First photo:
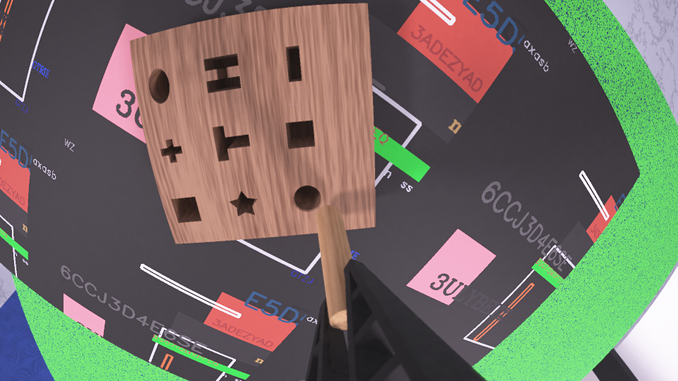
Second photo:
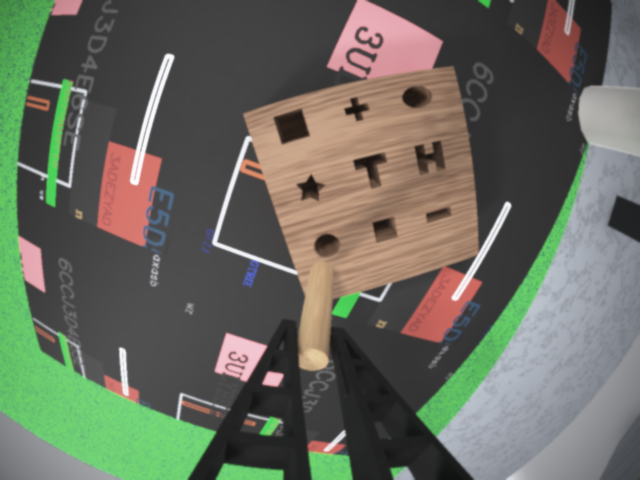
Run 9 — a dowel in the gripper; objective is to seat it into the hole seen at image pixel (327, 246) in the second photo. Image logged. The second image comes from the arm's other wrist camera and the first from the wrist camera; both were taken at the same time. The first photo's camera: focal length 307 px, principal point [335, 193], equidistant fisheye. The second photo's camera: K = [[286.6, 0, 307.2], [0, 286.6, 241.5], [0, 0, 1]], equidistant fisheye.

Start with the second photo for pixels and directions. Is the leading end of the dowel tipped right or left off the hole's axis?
right

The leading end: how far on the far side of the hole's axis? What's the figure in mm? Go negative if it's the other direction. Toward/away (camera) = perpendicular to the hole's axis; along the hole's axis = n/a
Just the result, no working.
9.5

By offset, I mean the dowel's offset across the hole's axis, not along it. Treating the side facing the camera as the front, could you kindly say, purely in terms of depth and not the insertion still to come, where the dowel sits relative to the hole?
Behind it

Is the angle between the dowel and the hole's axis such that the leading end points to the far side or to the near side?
near side

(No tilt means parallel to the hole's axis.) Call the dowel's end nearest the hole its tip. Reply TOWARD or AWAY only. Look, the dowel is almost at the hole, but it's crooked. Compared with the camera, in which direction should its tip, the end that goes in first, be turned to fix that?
AWAY
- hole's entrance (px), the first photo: [307, 198]
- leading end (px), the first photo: [328, 215]
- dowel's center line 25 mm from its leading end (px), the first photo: [335, 254]
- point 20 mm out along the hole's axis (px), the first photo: [307, 219]
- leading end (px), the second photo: [322, 271]
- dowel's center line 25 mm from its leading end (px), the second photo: [318, 303]
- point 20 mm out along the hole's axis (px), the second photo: [331, 264]
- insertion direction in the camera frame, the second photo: [-0.02, -0.38, 0.92]
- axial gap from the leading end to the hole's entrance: 8.1 mm
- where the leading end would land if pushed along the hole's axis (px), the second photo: [321, 264]
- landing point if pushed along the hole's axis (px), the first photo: [327, 207]

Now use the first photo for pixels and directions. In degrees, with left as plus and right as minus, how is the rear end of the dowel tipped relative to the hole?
-2°
